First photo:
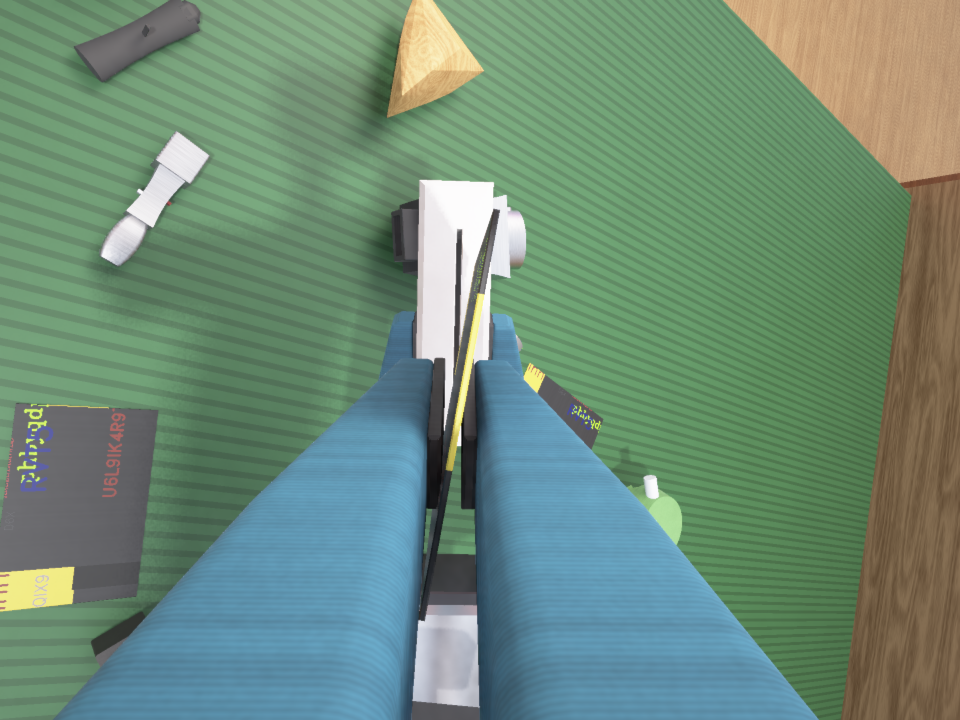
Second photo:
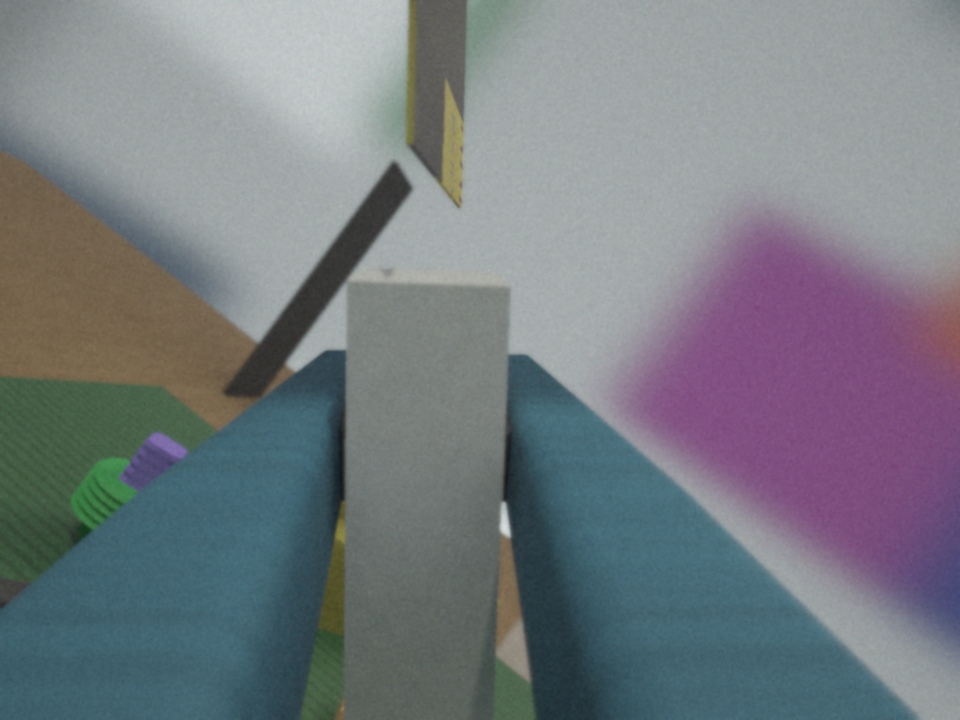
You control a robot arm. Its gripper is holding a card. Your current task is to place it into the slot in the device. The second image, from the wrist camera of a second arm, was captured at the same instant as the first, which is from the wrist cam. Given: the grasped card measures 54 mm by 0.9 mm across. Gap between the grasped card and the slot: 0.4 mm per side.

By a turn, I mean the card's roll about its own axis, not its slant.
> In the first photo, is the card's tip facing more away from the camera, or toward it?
away

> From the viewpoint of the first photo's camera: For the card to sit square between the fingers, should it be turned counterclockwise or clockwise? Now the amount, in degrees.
9 degrees counterclockwise
